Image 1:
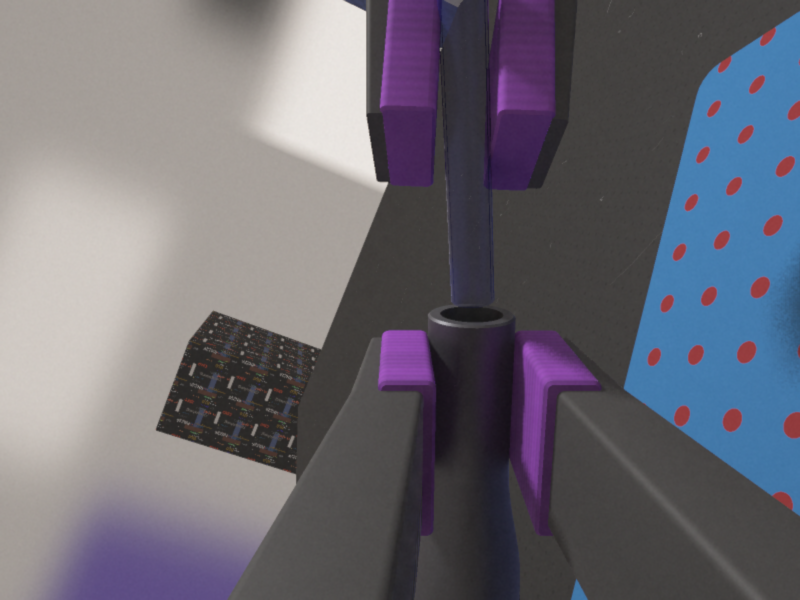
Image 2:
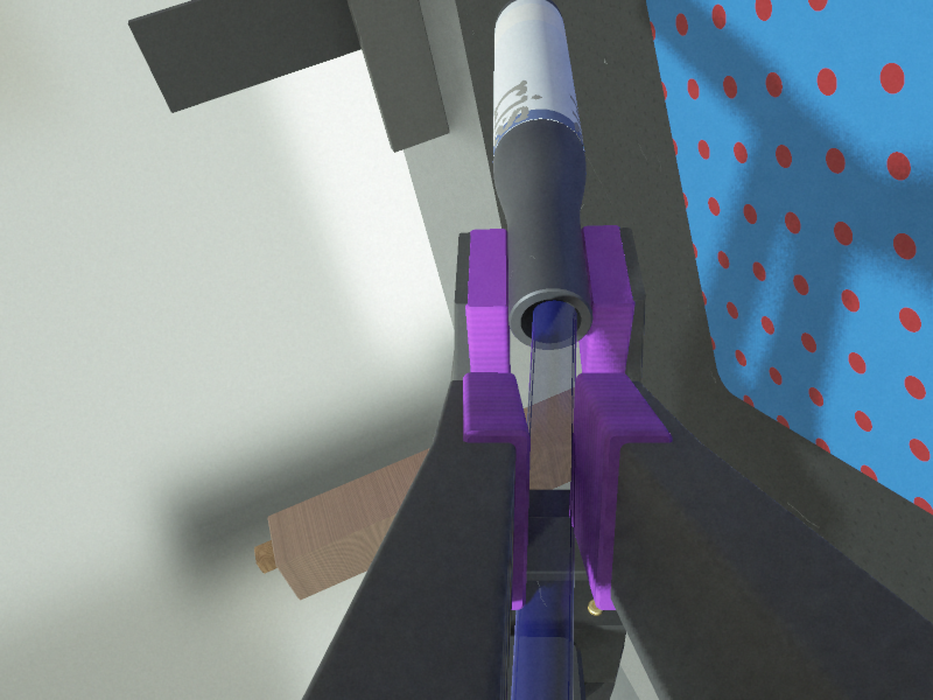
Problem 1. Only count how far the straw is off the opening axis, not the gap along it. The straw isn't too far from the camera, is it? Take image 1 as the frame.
Yes, it is.
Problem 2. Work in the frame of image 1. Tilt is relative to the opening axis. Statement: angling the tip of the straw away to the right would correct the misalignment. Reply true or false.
false
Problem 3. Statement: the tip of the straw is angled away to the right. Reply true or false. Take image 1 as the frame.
true
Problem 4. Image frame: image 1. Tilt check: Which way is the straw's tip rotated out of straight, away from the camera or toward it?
The tip is rotated 8° away from the camera.
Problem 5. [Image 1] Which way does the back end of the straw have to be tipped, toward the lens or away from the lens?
Away from the lens
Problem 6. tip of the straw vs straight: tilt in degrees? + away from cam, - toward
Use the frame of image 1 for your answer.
+8°
